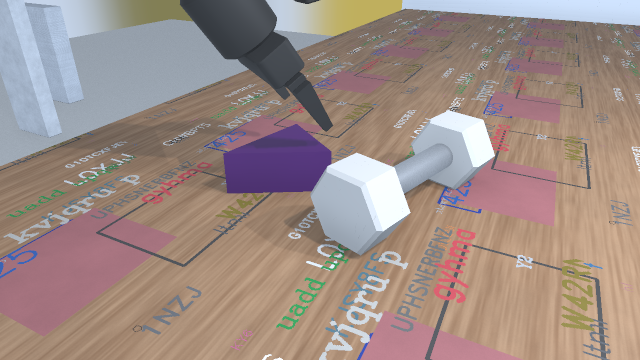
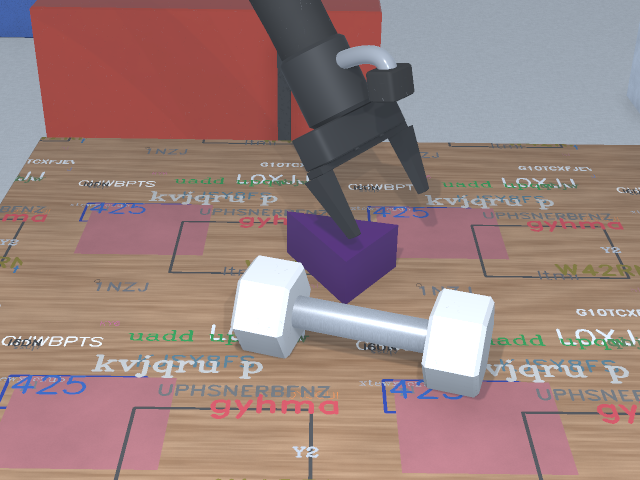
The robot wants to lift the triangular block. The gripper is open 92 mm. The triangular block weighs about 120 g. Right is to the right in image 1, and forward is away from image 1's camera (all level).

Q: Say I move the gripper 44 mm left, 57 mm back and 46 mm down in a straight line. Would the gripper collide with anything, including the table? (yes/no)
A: no
